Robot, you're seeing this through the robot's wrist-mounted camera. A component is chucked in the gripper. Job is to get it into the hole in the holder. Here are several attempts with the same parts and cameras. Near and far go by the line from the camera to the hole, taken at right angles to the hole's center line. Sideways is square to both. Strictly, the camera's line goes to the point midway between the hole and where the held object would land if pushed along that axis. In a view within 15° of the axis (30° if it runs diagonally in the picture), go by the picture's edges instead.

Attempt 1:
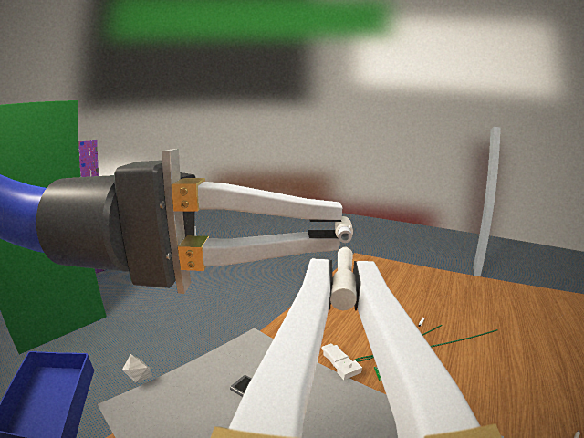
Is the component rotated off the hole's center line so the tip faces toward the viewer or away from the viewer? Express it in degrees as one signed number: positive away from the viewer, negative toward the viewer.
3
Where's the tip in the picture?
[345, 250]
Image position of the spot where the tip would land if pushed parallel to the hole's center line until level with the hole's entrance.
[342, 236]
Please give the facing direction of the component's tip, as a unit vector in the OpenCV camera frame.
[0.18, -0.27, 0.95]

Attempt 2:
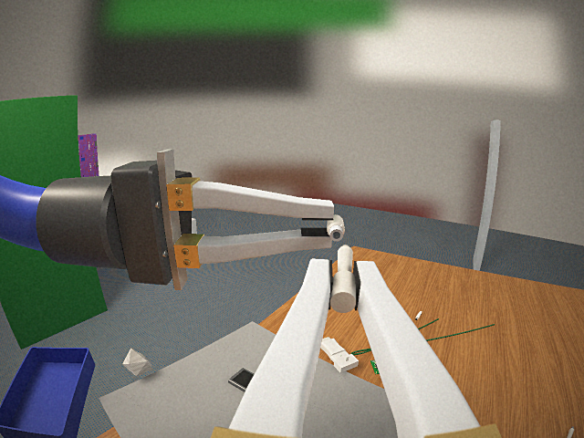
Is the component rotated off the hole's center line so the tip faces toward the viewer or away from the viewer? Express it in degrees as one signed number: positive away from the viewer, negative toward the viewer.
1
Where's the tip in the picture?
[345, 248]
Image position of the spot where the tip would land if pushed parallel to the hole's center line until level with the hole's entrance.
[342, 231]
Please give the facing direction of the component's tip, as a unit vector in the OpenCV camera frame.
[0.18, -0.32, 0.93]

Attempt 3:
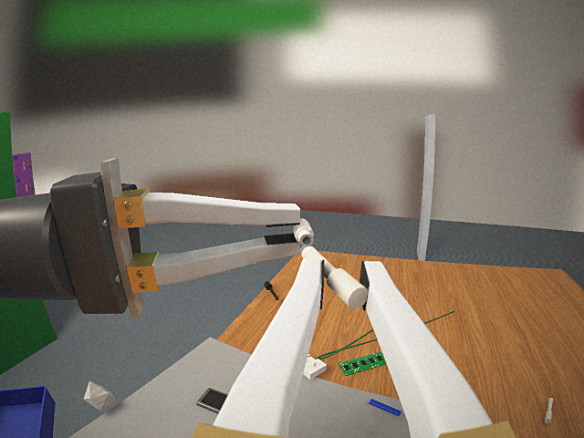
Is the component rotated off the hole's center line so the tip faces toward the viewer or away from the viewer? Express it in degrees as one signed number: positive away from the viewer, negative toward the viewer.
-7
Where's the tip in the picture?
[303, 249]
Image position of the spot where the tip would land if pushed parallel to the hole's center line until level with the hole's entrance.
[300, 240]
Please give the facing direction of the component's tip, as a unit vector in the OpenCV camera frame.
[-0.39, -0.30, 0.87]

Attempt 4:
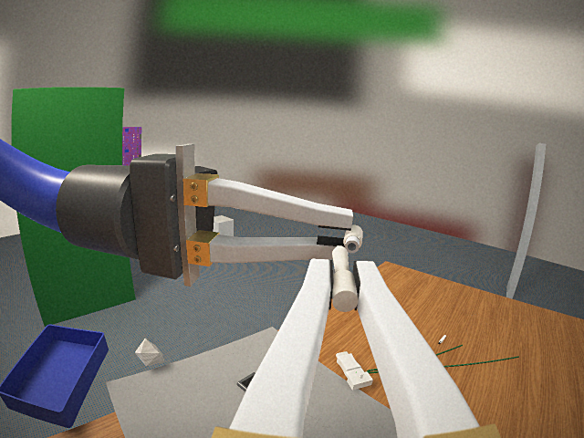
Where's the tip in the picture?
[339, 248]
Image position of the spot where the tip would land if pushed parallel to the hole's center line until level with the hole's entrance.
[341, 241]
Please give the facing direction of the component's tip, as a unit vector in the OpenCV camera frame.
[0.10, -0.30, 0.95]

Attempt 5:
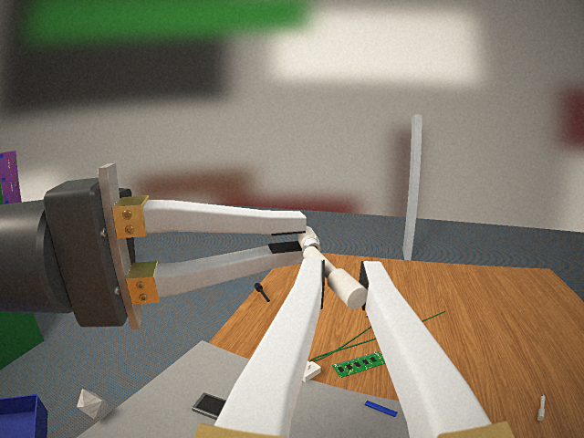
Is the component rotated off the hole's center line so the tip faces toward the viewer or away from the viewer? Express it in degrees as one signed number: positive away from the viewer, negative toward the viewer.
-6
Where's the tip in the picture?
[305, 248]
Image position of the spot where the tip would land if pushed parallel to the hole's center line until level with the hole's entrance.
[303, 244]
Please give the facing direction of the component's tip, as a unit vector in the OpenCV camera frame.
[-0.37, -0.30, 0.88]
